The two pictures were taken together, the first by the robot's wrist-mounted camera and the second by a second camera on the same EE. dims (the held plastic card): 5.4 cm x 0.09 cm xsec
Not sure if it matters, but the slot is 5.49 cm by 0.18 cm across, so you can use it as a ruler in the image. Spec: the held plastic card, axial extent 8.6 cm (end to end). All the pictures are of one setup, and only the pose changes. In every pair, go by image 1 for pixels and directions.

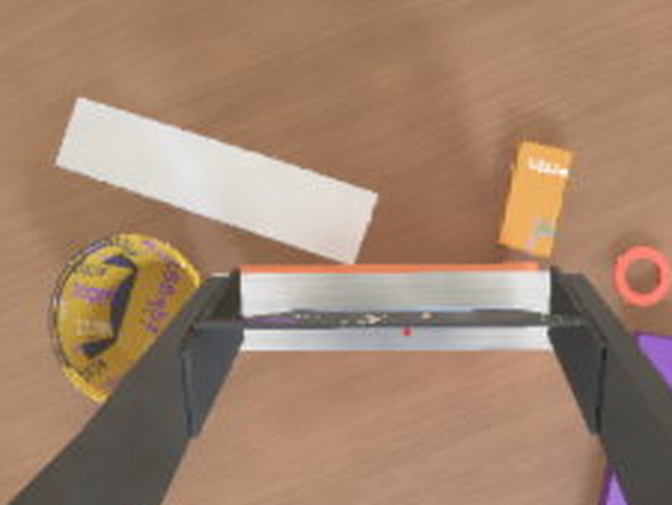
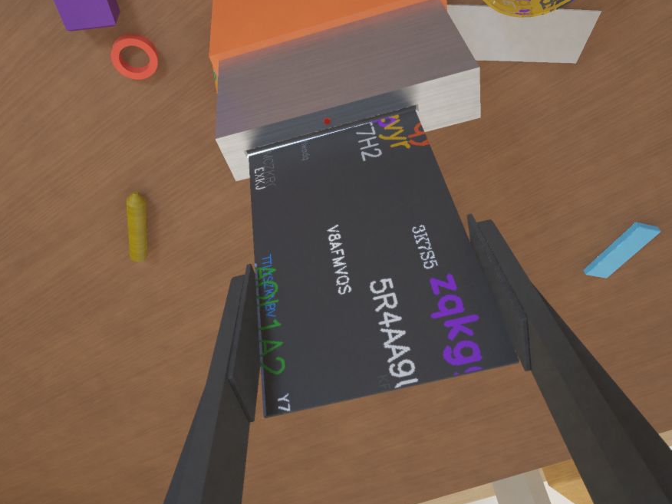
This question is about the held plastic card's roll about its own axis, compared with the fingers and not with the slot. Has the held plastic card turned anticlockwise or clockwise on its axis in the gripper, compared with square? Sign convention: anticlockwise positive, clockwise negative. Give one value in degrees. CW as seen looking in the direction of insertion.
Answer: 0.0
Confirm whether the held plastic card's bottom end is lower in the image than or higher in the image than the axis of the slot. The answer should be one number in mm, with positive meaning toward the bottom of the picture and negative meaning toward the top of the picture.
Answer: -0.4
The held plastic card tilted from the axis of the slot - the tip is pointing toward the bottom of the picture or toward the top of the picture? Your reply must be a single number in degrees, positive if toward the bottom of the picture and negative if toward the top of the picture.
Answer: 1.1
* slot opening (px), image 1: [406, 314]
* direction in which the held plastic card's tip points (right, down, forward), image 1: [0.05, 0.02, 1.00]

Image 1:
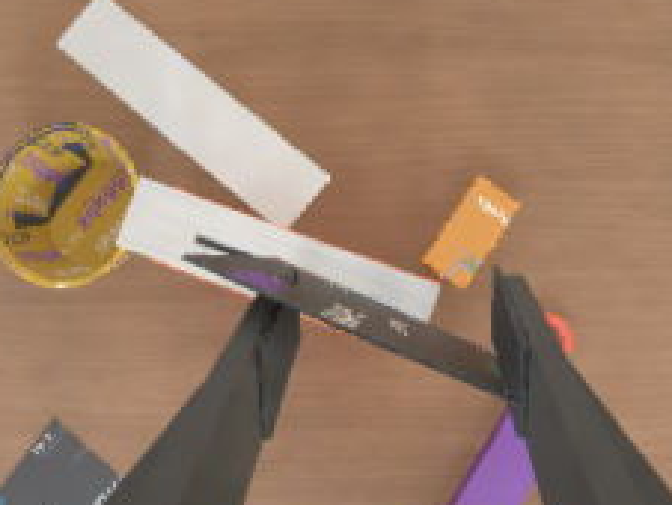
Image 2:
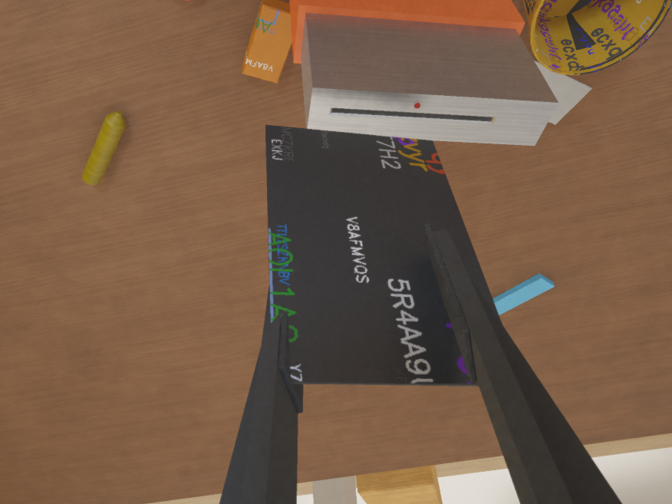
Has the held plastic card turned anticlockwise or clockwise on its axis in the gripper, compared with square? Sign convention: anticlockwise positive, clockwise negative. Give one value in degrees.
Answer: -23.9
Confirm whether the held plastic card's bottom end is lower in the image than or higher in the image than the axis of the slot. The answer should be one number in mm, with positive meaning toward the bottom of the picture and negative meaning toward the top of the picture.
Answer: 7.2
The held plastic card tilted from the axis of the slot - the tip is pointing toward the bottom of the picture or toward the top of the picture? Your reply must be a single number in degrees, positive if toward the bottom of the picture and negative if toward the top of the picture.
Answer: -2.8
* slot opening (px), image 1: [296, 275]
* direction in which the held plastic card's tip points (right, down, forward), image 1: [0.02, -0.01, 1.00]

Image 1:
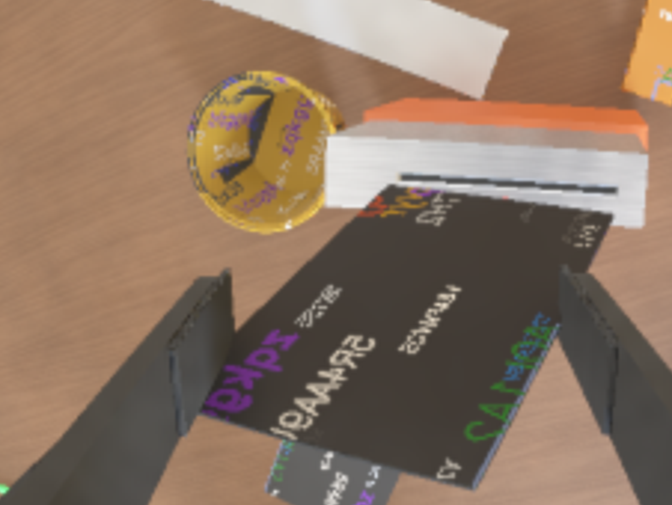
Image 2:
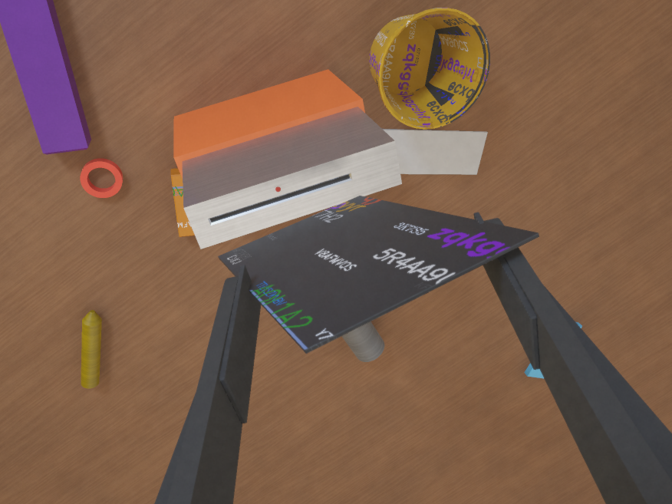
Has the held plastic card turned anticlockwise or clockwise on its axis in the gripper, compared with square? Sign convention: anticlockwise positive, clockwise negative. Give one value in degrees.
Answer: 4.3
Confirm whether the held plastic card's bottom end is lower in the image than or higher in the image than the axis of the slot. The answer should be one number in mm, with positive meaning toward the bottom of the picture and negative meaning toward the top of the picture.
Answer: -0.1
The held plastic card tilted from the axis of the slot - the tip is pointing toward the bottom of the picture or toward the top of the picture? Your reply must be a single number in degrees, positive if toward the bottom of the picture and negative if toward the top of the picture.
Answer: -15.6
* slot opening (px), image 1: [506, 184]
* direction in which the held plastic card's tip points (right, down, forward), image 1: [0.43, -0.49, 0.76]
